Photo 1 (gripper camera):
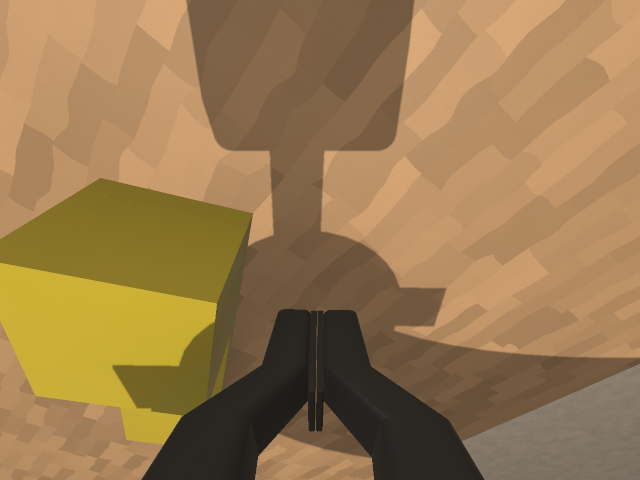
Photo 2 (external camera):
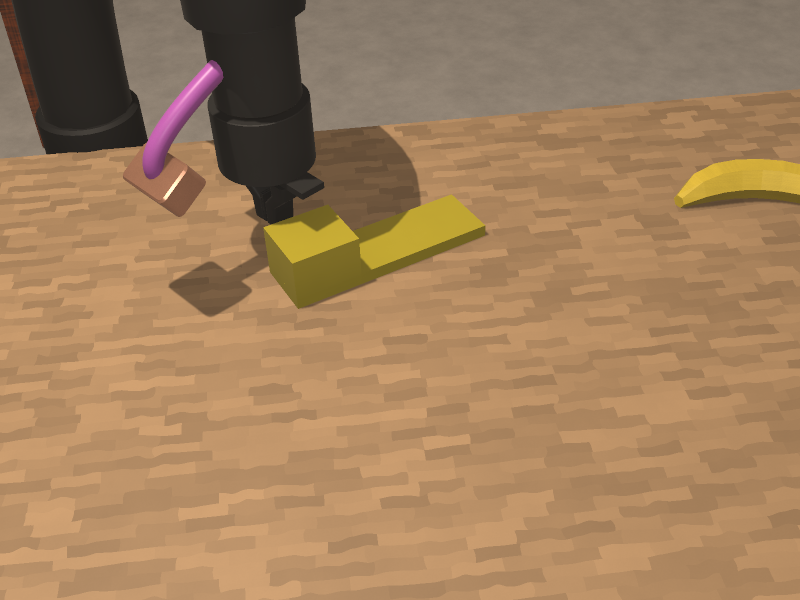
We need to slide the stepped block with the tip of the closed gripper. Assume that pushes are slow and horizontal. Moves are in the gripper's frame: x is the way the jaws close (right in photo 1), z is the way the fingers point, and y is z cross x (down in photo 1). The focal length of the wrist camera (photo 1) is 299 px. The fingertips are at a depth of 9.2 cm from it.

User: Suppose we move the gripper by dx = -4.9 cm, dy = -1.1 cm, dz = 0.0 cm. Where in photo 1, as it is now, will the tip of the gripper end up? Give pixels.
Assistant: [146, 303]

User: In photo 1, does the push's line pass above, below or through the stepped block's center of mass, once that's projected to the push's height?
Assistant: Above it

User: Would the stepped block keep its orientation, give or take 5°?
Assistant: No.
